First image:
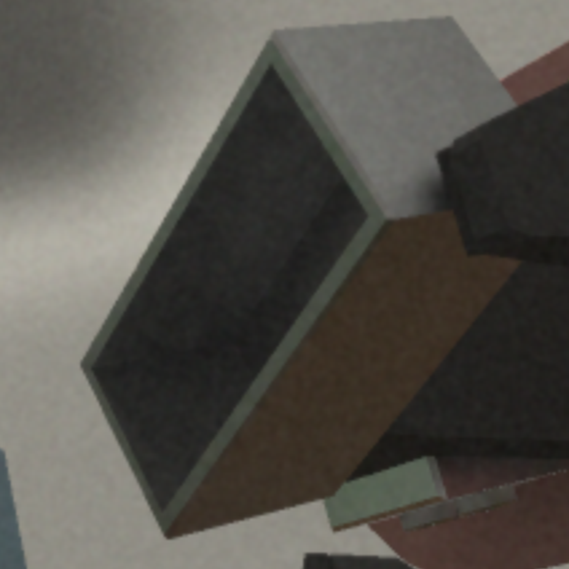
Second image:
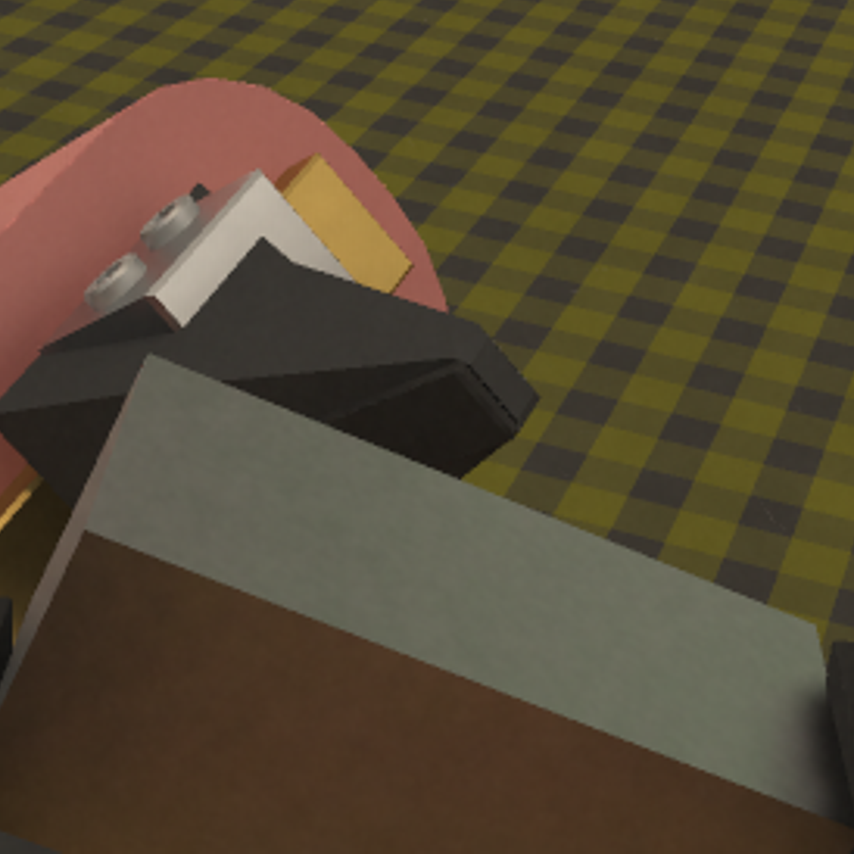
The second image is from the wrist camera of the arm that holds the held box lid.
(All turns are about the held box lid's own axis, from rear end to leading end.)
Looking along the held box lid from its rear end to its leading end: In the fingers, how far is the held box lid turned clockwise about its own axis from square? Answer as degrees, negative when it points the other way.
21

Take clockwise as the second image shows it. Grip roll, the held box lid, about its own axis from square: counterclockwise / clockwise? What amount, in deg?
clockwise, 21°
